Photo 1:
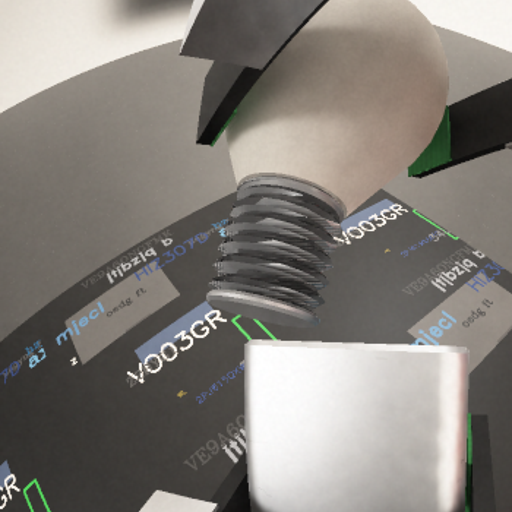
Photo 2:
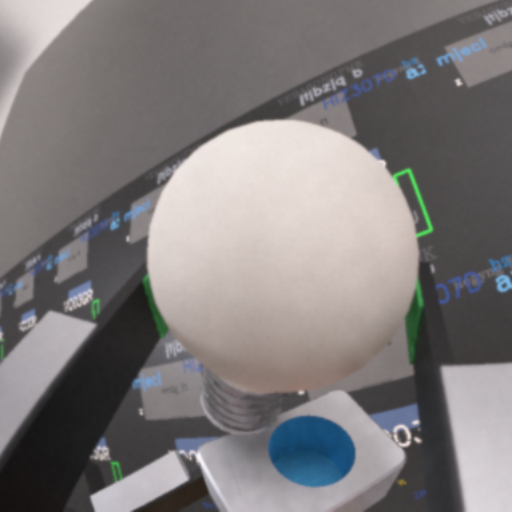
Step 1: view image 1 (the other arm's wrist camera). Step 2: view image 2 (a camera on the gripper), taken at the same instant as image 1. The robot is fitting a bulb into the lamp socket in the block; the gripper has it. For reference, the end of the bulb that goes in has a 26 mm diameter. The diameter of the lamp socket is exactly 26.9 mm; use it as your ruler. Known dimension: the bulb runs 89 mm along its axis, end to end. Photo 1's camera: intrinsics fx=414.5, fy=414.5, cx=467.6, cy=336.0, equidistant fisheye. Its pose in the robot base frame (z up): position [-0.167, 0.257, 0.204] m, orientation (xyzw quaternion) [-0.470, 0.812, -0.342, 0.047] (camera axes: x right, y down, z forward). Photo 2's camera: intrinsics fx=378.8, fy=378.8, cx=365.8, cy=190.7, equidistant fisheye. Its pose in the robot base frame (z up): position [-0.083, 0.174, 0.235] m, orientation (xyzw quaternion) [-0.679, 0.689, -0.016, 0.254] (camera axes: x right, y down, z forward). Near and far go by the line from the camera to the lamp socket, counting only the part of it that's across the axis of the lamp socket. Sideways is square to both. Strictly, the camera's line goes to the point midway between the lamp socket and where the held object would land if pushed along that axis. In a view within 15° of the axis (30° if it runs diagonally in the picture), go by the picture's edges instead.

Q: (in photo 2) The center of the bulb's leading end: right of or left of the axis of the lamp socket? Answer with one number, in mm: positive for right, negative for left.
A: -23.1

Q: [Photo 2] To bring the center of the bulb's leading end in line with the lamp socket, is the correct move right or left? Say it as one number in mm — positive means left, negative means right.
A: -23.1

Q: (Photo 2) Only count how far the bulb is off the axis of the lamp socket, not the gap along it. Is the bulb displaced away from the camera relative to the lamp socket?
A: Yes

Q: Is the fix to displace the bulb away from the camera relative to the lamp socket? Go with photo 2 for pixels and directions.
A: No

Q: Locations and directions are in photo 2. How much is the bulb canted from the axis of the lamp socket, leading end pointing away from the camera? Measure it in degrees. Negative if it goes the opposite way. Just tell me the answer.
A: 2

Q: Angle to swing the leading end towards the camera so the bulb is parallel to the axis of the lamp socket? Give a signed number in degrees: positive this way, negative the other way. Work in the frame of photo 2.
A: 2

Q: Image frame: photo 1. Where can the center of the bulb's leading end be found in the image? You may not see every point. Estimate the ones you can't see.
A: (261,314)

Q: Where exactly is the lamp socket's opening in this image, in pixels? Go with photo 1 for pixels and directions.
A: (378,344)

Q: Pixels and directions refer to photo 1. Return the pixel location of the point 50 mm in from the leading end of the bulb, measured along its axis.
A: (322,116)

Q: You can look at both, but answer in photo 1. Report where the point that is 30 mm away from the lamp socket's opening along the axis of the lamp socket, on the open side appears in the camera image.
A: (385,214)

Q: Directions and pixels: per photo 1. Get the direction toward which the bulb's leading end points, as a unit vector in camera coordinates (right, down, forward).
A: [-0.15, 0.98, -0.16]

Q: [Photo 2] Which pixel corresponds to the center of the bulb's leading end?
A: (239,402)

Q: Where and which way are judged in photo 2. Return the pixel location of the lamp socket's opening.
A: (312,449)

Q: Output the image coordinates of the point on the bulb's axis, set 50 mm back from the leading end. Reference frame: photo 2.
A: (272,289)

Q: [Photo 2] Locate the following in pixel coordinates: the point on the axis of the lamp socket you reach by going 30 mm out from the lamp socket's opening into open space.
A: (322,395)

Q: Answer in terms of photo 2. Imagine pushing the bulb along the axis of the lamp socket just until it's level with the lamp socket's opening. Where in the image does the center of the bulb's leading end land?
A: (240,411)

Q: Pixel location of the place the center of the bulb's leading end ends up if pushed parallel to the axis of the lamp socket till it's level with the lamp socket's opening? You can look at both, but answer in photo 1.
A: (260,339)

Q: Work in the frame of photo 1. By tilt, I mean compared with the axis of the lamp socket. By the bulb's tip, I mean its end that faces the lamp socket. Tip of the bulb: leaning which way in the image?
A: Left
